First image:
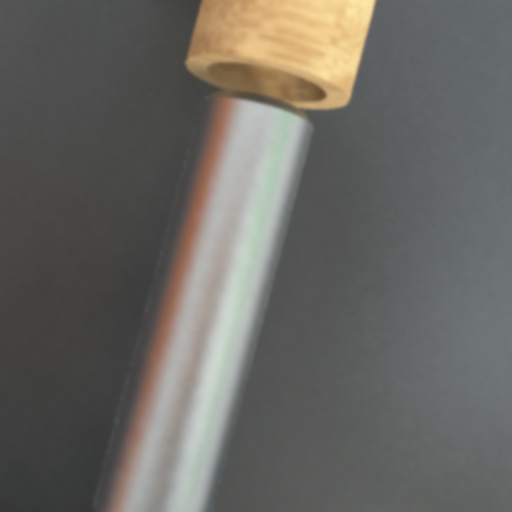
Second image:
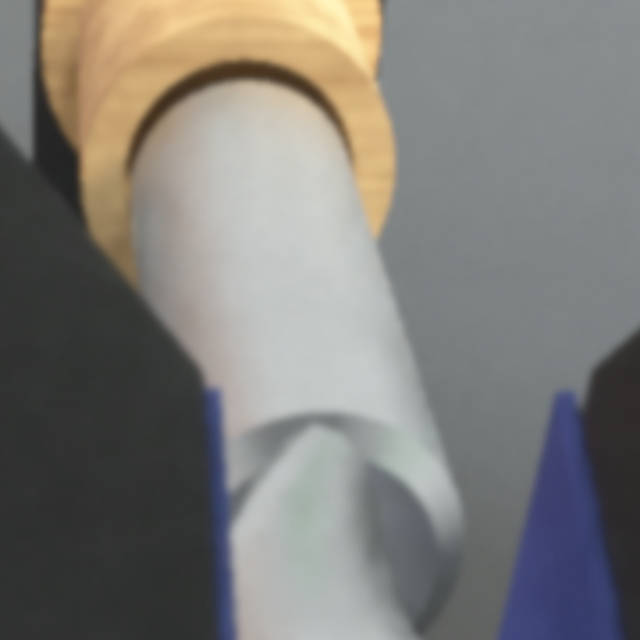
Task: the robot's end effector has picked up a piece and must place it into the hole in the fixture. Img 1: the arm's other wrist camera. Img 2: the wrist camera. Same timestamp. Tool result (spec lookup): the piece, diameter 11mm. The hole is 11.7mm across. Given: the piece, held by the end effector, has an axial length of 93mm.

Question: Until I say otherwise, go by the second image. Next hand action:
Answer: It's lined up and straight, so push it straight in.

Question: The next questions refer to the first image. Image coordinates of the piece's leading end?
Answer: [259, 104]

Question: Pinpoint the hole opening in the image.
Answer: [266, 82]

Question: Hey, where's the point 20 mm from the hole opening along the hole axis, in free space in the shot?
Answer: [212, 284]

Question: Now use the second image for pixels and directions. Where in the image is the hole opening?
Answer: [238, 178]

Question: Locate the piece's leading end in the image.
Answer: [238, 187]

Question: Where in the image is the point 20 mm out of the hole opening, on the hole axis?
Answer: [268, 324]

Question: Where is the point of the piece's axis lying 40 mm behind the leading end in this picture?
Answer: [311, 542]

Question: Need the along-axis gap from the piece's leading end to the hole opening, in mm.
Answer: 2.3 mm

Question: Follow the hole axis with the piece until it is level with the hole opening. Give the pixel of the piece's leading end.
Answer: [235, 173]

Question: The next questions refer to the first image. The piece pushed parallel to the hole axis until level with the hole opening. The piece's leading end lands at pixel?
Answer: [265, 81]

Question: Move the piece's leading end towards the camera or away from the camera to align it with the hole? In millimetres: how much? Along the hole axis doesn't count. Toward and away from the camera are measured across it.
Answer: Away, 0.3 mm
